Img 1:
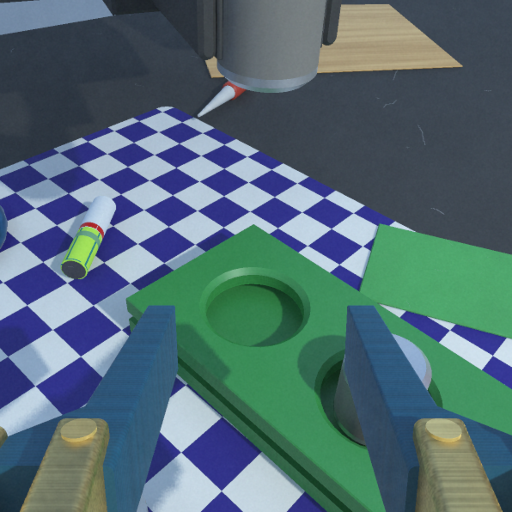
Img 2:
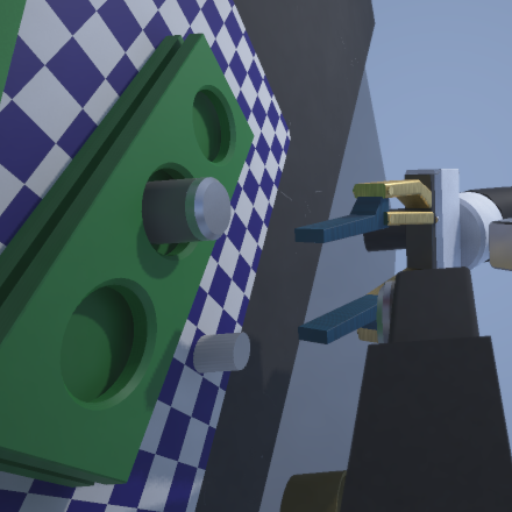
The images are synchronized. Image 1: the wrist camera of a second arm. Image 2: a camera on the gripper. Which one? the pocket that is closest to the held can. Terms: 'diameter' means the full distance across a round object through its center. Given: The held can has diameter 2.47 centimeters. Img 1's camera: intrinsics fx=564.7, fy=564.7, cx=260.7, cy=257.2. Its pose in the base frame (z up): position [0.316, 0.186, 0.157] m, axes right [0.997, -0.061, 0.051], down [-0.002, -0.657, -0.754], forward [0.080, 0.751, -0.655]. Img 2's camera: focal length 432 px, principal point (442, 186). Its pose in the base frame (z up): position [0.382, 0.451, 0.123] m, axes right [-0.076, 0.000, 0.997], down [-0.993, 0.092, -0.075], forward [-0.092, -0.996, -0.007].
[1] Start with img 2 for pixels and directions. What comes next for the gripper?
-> It's lined up and straight, so slide it straight in.
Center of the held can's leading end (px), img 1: (266, 74)
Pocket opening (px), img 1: (255, 304)
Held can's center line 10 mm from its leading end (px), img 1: (269, 33)
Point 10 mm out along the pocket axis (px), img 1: (256, 283)
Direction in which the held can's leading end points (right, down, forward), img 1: [-0.05, 0.75, 0.66]
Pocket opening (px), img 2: (115, 340)
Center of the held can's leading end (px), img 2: (382, 322)
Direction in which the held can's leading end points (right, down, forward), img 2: [-1.00, 0.07, 0.01]
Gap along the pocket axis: 83 mm
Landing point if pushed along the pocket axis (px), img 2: (119, 341)
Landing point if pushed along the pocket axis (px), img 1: (252, 307)
